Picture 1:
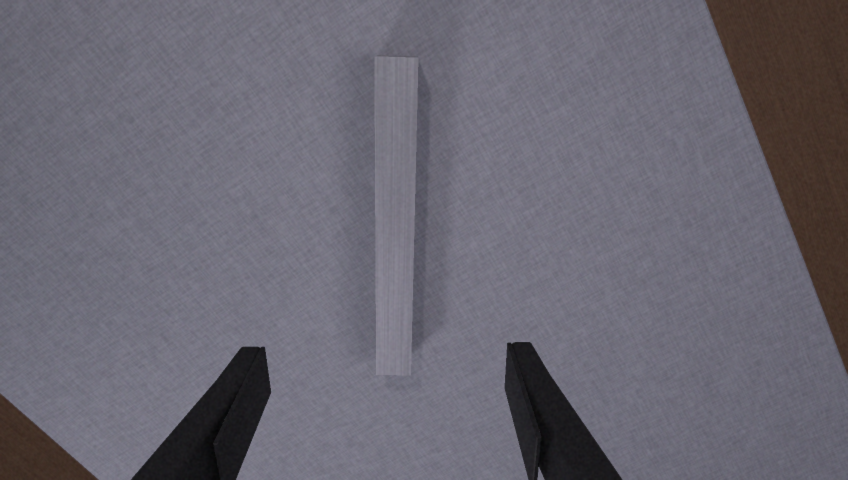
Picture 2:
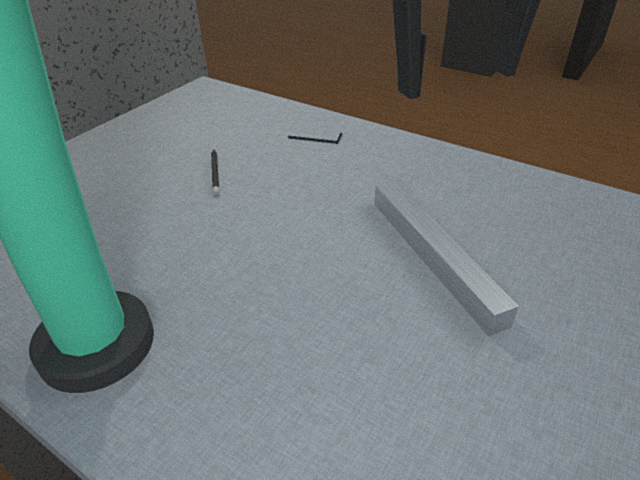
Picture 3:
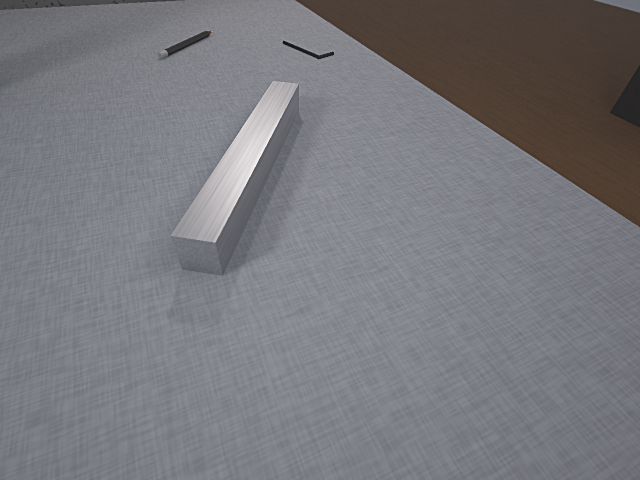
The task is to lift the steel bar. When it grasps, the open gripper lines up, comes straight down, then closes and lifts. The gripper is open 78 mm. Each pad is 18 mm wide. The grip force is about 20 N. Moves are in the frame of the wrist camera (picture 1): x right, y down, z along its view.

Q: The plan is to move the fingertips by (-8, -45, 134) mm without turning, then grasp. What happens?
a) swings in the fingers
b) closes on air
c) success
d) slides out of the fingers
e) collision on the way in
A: b

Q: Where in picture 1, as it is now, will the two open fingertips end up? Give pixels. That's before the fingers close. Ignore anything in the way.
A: (323, 235) and (455, 233)
